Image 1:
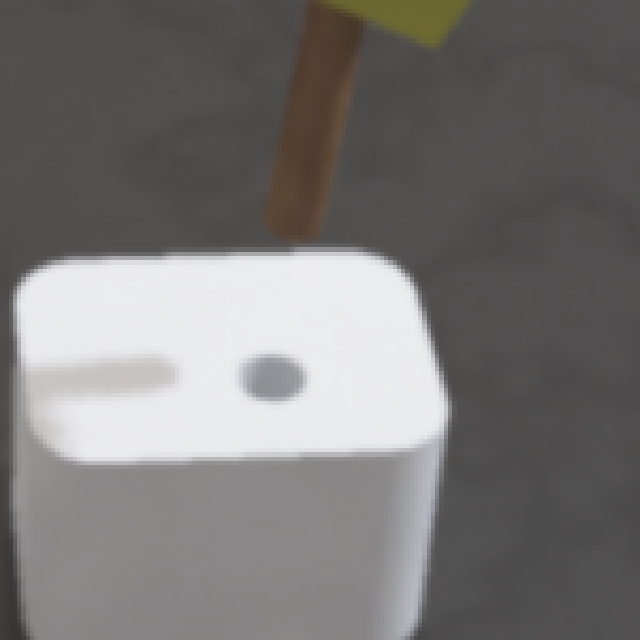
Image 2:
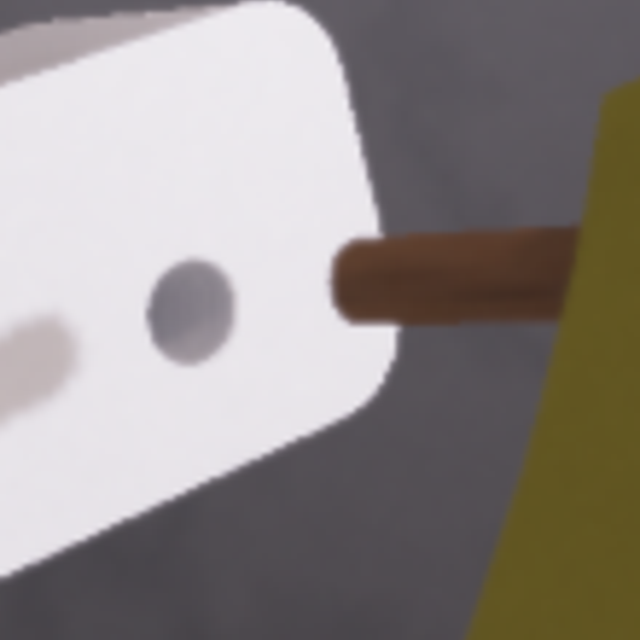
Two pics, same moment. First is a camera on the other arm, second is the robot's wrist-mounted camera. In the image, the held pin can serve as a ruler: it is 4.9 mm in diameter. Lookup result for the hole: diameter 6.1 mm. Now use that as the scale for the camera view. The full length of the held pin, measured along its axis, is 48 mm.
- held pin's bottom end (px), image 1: (290, 228)
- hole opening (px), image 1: (271, 376)
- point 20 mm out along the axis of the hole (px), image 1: (288, 192)
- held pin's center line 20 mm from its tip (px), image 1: (332, 29)
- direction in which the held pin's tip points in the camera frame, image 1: [-0.12, 0.82, 0.56]
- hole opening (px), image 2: (193, 312)
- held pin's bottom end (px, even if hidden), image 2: (353, 281)
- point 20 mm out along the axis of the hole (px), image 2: (406, 318)
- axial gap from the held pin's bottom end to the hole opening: 14.9 mm
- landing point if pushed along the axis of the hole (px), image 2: (198, 280)
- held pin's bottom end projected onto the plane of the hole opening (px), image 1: (278, 363)
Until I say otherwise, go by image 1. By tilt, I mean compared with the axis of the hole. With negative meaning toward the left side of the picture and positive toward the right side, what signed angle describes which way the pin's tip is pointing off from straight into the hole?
-5°
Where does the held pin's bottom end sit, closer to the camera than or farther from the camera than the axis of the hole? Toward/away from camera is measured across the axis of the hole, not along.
farther
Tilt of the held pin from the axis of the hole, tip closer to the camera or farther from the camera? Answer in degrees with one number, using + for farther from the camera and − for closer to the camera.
-1
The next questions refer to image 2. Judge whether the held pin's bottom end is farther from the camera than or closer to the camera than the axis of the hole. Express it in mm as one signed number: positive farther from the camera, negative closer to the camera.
0.2
